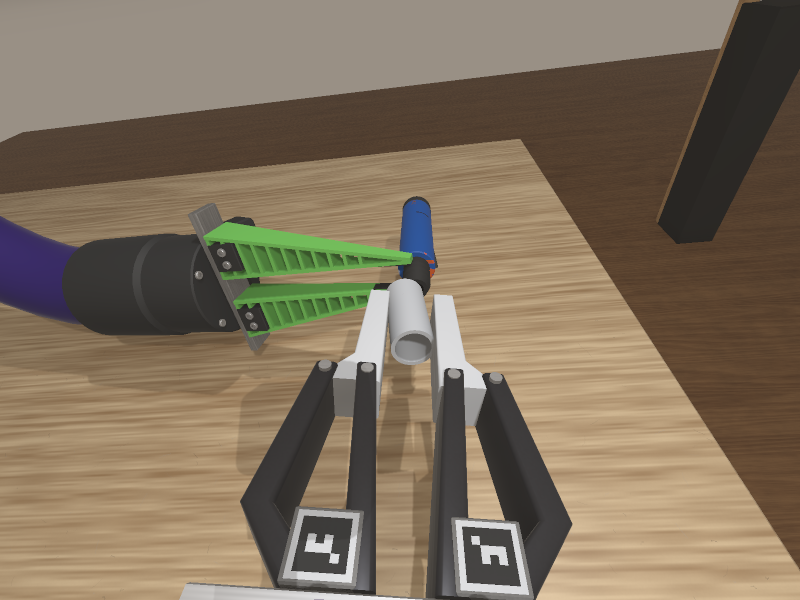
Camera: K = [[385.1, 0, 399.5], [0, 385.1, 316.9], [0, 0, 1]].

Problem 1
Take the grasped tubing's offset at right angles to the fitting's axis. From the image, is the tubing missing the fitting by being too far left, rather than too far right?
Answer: Yes

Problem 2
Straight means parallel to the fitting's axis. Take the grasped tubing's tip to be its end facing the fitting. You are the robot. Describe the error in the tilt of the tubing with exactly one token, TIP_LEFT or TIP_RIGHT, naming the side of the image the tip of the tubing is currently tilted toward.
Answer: TIP_LEFT

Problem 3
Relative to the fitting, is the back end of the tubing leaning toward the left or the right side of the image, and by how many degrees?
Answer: Toward the right side, 7 degrees

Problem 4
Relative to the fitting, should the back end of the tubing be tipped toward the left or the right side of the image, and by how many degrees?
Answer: Toward the left side, 7 degrees
